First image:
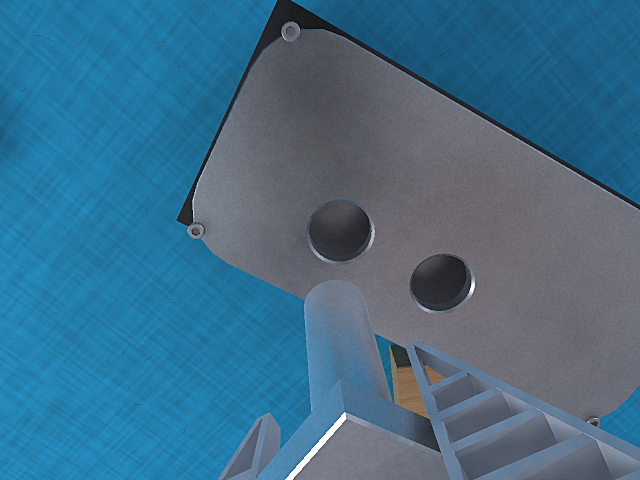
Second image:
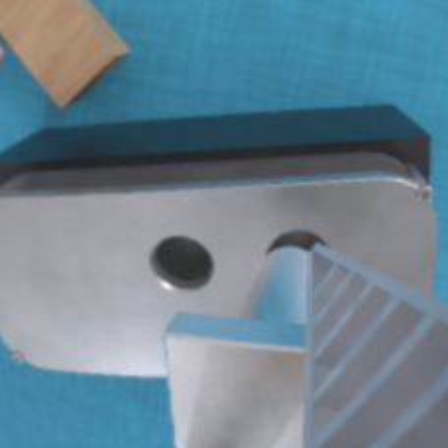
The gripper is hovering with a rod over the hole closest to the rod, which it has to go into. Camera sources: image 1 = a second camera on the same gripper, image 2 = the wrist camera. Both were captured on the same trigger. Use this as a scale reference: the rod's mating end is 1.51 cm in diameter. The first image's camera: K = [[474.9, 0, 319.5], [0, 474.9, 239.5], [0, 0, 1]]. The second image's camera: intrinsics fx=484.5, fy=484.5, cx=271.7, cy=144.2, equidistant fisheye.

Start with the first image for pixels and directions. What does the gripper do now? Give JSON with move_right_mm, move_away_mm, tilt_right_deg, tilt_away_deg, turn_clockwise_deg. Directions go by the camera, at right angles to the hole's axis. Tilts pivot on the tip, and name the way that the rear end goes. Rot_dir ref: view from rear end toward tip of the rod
{"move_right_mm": 4.5, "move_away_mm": -9.8, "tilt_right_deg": -2, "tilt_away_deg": -10, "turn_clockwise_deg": 0}
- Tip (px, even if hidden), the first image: [333, 301]
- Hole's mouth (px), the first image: [340, 232]
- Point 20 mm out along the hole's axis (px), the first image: [345, 255]
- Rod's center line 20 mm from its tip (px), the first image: [343, 355]
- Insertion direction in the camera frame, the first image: [-0.02, -0.30, 0.95]
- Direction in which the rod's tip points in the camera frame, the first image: [-0.07, -0.45, 0.89]
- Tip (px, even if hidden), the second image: [291, 272]
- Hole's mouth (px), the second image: [298, 259]
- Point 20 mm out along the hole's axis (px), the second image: [301, 297]
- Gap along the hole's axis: 24.7 mm
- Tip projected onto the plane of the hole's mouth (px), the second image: [288, 228]
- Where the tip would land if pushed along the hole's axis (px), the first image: [330, 266]
